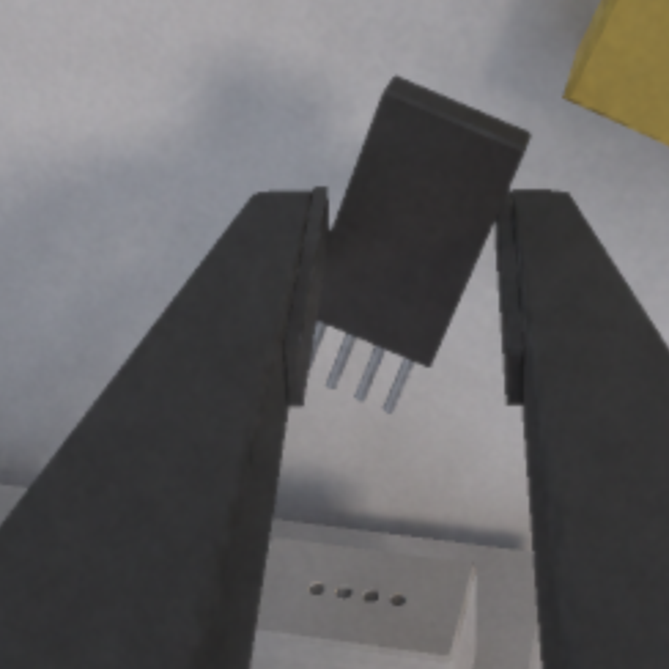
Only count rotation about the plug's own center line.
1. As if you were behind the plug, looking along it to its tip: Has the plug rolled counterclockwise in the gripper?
no
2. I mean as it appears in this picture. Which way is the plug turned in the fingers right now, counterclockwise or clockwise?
clockwise
